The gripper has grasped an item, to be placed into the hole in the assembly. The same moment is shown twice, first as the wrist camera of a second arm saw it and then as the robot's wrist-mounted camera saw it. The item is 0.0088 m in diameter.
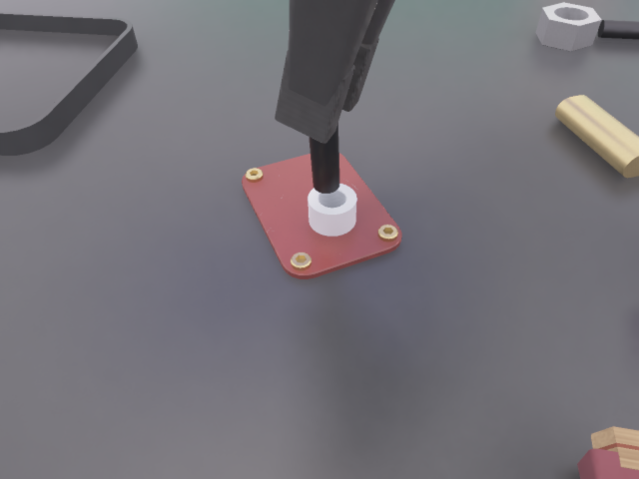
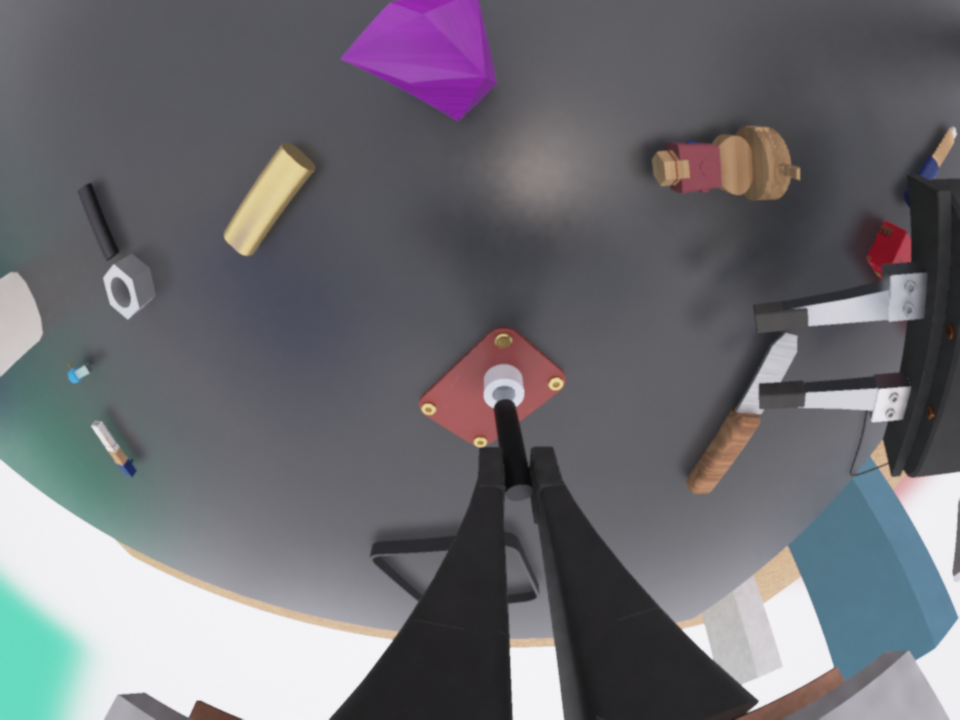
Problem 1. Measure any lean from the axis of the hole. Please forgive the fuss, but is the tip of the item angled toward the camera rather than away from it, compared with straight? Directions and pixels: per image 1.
No
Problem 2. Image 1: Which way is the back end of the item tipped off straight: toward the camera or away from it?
The back end is tipped toward the camera.
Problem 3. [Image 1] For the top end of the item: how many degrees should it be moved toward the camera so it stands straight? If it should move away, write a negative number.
-4.3°
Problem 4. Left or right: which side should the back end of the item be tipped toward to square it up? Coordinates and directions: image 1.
Right
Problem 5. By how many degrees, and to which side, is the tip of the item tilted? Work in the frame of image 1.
1.9° to the right
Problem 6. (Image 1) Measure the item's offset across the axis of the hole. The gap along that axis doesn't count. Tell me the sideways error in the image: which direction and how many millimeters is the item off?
Left, 2 mm
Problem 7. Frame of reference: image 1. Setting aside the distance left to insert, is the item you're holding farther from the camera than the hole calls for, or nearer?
Farther
